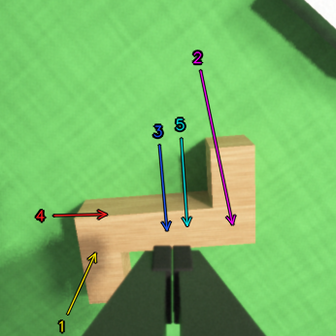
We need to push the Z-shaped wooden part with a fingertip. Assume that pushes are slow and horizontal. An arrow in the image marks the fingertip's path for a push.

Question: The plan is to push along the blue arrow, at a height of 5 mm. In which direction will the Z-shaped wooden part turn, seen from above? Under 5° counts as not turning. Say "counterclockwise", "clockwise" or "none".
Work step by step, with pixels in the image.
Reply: The push goes from [159, 145] to [166, 229].
In the image, it goes mostly down.
The center of mass is at [165, 220]. Projected to the push's height, it's at [166, 213].
The push's line passes through the center of mass.
Pushing down, through the center of mass, slides it with almost no turn.
Answer: none
